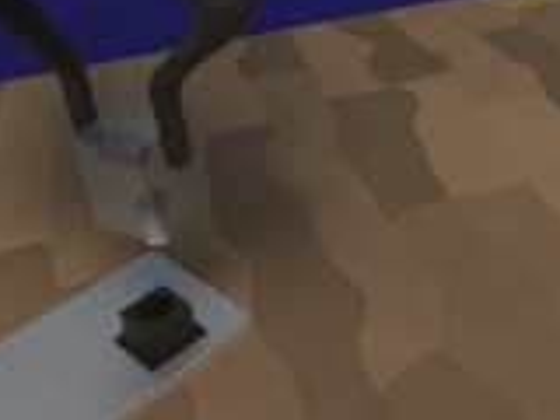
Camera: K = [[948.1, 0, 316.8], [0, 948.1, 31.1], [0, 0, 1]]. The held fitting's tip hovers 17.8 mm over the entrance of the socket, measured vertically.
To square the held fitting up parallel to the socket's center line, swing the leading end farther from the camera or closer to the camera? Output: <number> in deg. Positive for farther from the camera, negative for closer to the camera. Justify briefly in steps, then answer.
If it were straight, the held fitting would be seen about 55° from end-on
It's seen about 54° from end-on
Its upper end leans 55 - 54 = 1° closer to the camera, so its leading end points farther from the camera
Answer: -1
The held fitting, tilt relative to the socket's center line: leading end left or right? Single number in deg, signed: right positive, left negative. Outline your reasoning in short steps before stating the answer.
Leading end at (160, 235)
30 mm back along its center line: (134, 128)
If it were straight, that would be at (140, 126)
The difference has a component of 6.6 px left
At about 4.57 px/mm, that's 6.6 / 4.57 = 1.4 mm
Its upper end leans asin(1.4 / 30) = 3° that way, so its leading end points right
Answer: 3
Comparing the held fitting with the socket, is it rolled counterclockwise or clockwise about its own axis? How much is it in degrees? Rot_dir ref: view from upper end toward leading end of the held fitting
Hard to tell from this view: probably between 9 deg counterclockwise and 45 deg counterclockwise. A closer look or another angle would help.
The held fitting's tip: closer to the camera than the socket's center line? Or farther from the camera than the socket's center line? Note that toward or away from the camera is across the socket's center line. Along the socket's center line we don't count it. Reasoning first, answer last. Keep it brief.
Leading end at (160, 235), socket at (154, 307)
Gap along the axis ≈ 17.8 mm
Pushed straight in, it lands at (171, 294)
Its miss has a component of 8.2 px farther from the camera
Scale that way ≈ 2.66 px/mm
Offset = 8.2 / 2.66 = 3.1 mm
Answer: Farther
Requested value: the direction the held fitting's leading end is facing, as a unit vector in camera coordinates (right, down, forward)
[0.13, 0.89, 0.44]
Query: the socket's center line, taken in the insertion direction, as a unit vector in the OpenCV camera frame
[0.08, 0.90, 0.42]
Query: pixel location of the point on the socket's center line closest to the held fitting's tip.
(142, 247)
